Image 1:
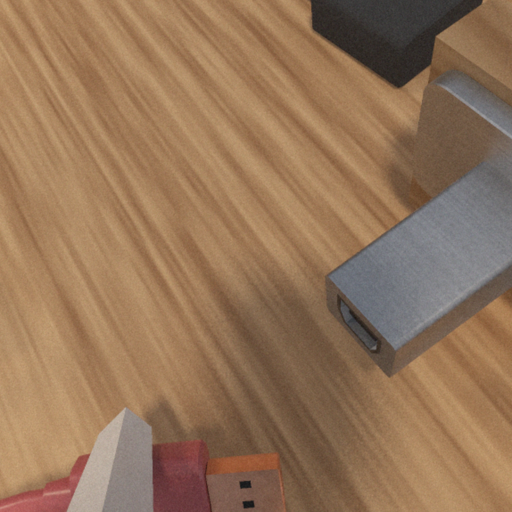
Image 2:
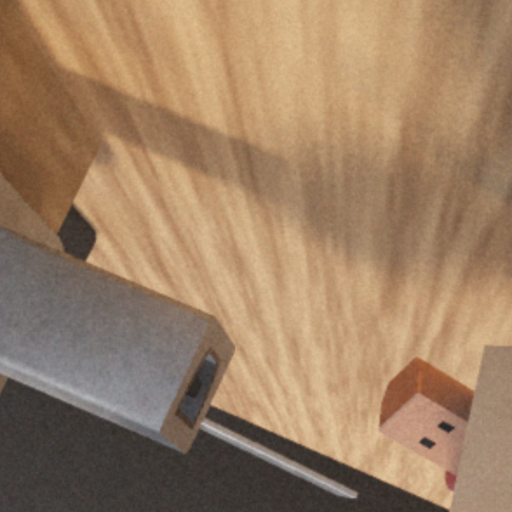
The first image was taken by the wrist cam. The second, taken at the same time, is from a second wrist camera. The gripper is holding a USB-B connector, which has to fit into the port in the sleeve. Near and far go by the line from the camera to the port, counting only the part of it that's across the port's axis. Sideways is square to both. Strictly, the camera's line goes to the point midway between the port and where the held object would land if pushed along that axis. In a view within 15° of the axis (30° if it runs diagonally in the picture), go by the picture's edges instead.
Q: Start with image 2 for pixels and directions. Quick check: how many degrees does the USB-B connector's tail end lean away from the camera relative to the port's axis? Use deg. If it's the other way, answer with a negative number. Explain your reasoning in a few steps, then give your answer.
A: If it were straight, the USB-B connector would be seen about 83° from end-on
It's seen about 112° from end-on
Its tail end leans 112 - 83 = 29° further from the camera, so its tip points nearer to the camera
So: 29

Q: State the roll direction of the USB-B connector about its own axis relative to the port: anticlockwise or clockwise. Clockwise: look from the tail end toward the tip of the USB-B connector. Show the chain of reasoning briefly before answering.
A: Across its tip, its midline runs from (379, 408) to (420, 370)
Matched to the port, that would run from (385, 389) to (414, 390)
So it's rolled about 39° clockwise
So: Clockwise

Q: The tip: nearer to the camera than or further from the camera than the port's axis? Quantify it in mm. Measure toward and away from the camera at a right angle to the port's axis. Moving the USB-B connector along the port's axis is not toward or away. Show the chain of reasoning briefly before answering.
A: Image 2: tip at (399, 390), port at (199, 387)
Image 1: tip at (281, 478), port at (358, 327)
Let g be the gap along the axis, d the offset away from image 2's camera, and s the offset downward in image 2
s ≈ -9.2 mm
In image 2 it looks 21.2 mm out along the axis: 0.96 g + 0.27 d + 0.01 s = 21.2
In image 1 it looks 12.2 mm across the axis (down is positive): -0.91 d - 0.41 s = 12.2
Solving: g = 24.8 mm, d = -9.3 mm
So: 9.3 mm nearer

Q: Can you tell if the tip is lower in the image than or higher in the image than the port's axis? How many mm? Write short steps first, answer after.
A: Tip at (399, 390), port at (199, 387)
Gap along the axis ≈ 24.6 mm
Pushed straight in, it lands at (209, 309)
Its miss has a component of 75.1 px toward the top of the picture
Scale that way ≈ 8.2 px/mm
Offset = 75.1 / 8.2 = 9.2 mm
So: 9.2 mm higher
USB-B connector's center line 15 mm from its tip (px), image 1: (192, 486)
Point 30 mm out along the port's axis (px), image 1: (210, 436)
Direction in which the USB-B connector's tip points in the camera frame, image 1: [0.98, -0.14, -0.15]
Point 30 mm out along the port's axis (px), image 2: (417, 480)
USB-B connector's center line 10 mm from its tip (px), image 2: (466, 429)
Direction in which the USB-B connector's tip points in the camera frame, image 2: [-0.79, -0.44, -0.42]
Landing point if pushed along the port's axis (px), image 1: (400, 390)

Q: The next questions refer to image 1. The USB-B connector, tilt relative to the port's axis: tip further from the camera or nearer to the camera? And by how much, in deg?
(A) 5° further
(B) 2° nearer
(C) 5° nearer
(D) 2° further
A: C

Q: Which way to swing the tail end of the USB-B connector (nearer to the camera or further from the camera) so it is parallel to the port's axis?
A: Nearer
